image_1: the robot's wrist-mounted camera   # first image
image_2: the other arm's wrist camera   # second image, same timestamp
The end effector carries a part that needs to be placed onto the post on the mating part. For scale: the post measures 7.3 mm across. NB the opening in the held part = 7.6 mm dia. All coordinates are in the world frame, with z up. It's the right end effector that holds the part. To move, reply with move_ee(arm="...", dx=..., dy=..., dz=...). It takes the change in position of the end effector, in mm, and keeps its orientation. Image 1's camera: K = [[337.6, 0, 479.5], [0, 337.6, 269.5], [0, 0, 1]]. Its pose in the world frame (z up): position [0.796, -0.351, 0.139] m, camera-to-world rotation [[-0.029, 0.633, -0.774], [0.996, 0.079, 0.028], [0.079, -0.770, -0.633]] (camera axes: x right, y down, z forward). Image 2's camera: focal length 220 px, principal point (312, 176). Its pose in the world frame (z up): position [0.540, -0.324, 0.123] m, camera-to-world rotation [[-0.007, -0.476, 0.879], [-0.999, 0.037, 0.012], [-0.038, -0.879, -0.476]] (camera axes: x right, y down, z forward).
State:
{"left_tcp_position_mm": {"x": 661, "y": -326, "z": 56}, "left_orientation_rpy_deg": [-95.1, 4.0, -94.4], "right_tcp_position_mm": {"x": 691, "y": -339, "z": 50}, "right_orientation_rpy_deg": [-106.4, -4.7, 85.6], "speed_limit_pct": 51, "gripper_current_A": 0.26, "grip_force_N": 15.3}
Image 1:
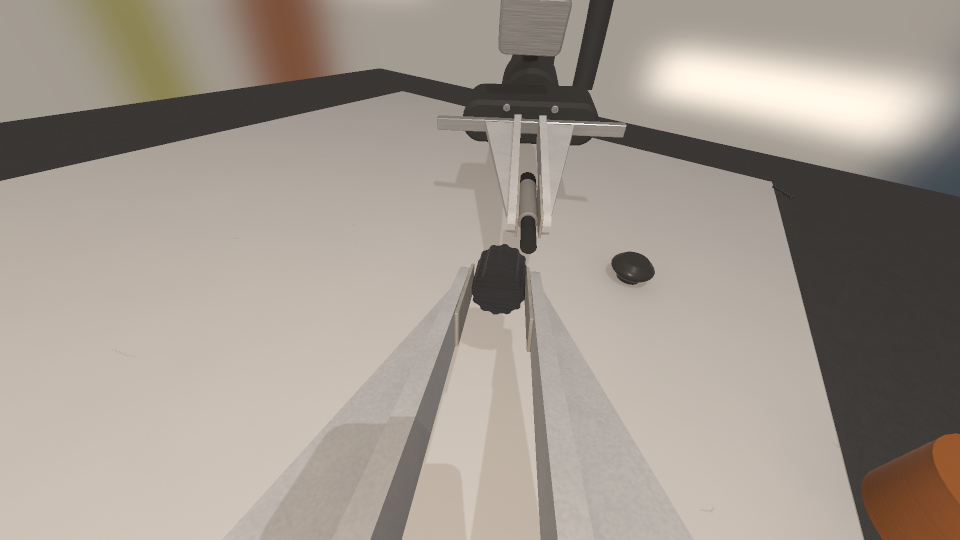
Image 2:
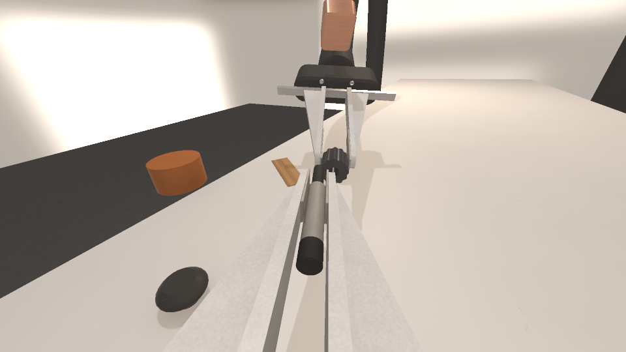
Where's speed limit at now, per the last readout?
51%
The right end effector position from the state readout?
{"x": 691, "y": -339, "z": 50}
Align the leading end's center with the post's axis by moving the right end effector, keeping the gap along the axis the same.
move_ee(arm="right", dx=1, dy=10, dz=6)
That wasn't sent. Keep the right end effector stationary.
move_ee(arm="right", dx=0, dy=0, dz=0)
